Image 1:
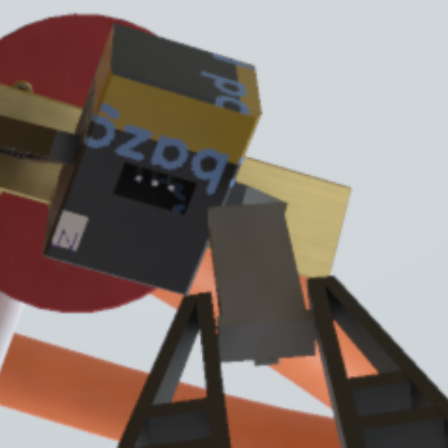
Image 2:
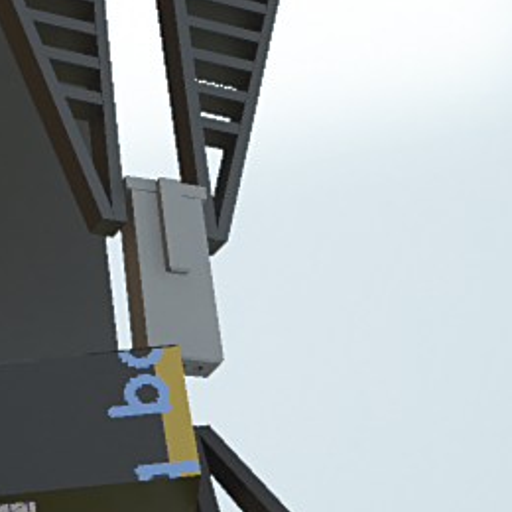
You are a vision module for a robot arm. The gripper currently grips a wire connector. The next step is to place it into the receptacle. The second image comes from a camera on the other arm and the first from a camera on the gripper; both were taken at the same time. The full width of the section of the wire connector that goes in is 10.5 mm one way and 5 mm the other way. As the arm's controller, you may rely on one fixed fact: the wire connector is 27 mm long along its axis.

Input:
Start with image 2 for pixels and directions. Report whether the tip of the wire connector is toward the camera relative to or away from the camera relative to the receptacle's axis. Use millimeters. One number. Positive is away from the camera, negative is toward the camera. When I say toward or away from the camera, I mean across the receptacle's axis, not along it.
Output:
3.8
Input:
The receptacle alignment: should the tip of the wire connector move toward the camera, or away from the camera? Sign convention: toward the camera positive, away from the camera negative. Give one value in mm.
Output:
3.8
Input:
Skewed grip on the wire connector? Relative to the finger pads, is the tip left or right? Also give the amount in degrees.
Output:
0 deg
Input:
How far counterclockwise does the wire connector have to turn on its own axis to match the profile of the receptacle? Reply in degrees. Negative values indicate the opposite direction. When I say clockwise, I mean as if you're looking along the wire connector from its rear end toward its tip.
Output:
-21
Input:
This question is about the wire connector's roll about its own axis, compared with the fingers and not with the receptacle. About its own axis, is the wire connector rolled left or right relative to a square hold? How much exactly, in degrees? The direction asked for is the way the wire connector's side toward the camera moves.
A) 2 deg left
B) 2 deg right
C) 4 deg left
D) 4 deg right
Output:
C
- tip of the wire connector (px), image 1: (245, 218)
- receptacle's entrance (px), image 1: (155, 188)
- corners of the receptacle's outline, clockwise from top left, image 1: (124, 161), (197, 183), (184, 214), (112, 194)
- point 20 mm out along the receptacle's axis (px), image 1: (154, 269)
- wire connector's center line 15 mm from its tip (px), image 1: (256, 282)
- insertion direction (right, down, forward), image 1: [-0.04, -0.34, 0.94]
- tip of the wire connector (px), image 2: (179, 366)
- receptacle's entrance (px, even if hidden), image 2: (88, 410)
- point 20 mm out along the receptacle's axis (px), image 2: (70, 270)
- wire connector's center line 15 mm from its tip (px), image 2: (167, 265)
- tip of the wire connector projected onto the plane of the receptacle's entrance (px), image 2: (186, 410)
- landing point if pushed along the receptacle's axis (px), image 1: (242, 195)
